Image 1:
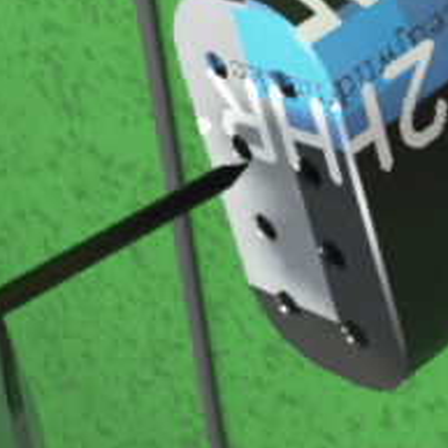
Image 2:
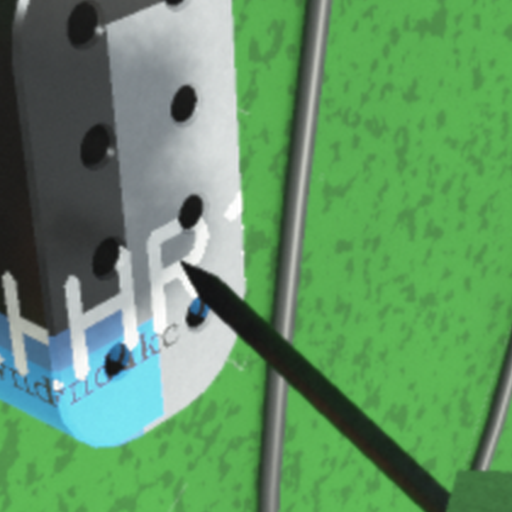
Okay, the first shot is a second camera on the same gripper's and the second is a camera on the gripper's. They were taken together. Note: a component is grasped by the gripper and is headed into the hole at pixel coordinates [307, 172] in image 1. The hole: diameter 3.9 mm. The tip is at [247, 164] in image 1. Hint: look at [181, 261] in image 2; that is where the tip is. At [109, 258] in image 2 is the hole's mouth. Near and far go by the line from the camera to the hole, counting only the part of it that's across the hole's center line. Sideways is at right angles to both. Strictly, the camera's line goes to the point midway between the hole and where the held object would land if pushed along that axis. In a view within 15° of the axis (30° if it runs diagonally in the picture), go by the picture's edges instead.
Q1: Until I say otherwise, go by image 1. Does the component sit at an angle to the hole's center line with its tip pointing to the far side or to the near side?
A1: Far side
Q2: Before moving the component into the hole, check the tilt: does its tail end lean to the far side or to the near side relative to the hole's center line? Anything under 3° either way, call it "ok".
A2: Near side
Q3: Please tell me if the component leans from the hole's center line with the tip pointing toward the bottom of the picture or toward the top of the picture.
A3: Down
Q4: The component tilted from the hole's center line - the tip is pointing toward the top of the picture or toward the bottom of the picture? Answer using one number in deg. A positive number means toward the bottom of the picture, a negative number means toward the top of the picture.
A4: 4
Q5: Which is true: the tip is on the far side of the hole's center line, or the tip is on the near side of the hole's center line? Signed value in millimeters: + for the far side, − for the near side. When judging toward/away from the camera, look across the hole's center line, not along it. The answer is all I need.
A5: 4.0
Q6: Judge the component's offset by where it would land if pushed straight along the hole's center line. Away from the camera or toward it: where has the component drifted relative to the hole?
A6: Away from it
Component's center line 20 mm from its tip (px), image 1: [140, 223]
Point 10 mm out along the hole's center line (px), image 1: [248, 214]
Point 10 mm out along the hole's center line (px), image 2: [183, 291]
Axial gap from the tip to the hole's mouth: 3.8 mm
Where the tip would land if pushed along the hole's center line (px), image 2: [153, 249]
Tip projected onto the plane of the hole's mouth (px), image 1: [269, 149]
